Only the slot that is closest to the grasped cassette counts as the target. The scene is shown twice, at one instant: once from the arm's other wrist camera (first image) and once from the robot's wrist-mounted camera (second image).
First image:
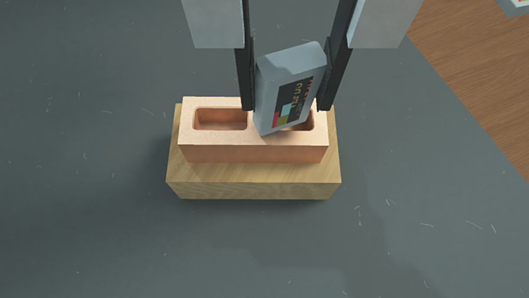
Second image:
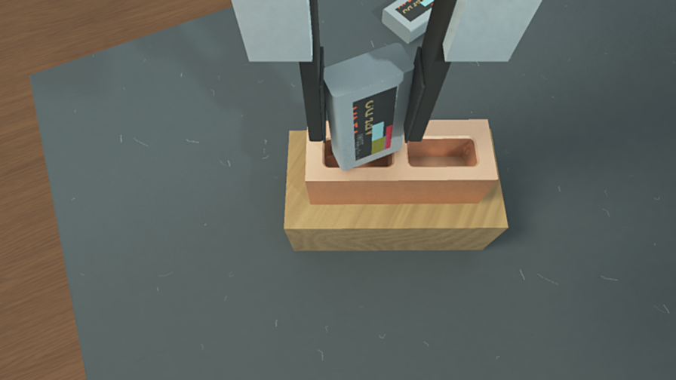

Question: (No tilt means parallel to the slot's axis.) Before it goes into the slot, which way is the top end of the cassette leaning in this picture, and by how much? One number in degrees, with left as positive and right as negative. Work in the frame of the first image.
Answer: -2.6°
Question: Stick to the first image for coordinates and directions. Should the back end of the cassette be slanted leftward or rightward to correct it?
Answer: It should be slanted leftward.
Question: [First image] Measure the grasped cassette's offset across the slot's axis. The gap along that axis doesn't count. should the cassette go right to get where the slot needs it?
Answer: yes
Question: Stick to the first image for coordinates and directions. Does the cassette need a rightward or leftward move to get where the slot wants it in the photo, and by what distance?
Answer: Rightward, 3.4 mm
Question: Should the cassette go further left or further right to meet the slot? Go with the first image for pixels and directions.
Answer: right
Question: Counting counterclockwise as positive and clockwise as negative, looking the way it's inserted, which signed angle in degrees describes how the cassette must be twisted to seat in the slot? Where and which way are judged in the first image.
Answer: -21.8°
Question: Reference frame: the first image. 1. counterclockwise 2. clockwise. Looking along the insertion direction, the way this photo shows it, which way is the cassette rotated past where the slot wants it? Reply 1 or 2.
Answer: 1
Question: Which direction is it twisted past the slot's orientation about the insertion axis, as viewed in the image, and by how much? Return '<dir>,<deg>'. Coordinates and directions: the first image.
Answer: counterclockwise,21.8
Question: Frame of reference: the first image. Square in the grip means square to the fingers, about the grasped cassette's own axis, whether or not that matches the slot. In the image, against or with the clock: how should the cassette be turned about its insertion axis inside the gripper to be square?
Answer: with the clock
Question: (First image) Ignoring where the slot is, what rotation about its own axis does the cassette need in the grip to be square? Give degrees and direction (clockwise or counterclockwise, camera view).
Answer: 21.8° clockwise
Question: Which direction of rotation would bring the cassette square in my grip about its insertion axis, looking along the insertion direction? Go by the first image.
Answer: Clockwise
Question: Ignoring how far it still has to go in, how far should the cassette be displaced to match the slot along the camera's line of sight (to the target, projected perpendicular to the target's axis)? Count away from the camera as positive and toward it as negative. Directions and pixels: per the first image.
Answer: +1.4 mm
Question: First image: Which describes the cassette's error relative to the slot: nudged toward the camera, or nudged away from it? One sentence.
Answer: It's nudged toward the camera.
